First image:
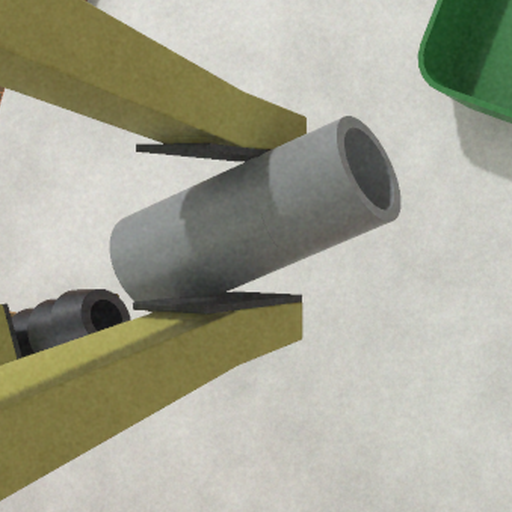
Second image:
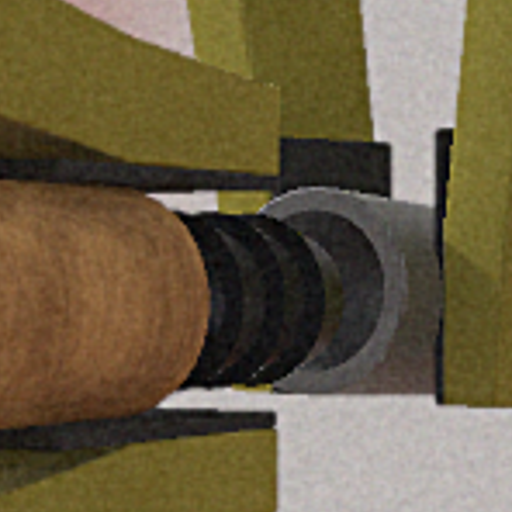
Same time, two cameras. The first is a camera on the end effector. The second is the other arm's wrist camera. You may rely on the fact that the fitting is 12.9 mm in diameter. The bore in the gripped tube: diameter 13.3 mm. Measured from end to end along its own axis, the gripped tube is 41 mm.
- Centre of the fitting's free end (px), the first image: [106, 318]
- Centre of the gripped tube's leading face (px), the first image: [150, 265]
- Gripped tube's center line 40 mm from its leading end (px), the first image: [364, 171]
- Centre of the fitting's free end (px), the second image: [286, 299]
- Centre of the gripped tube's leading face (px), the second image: [311, 290]
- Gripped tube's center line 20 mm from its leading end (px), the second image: [429, 301]
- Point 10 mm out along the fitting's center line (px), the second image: [358, 298]
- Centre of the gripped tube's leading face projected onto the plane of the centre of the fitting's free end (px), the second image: [228, 291]
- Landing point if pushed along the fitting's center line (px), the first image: [95, 288]
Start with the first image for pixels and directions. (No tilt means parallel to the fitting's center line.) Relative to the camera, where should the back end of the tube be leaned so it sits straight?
Toward the camera
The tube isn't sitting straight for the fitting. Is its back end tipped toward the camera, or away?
Away
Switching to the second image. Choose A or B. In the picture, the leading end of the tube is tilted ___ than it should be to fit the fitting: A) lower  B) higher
B
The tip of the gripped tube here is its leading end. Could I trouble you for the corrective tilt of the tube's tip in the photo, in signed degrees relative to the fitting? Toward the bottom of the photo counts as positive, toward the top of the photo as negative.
+3.0°
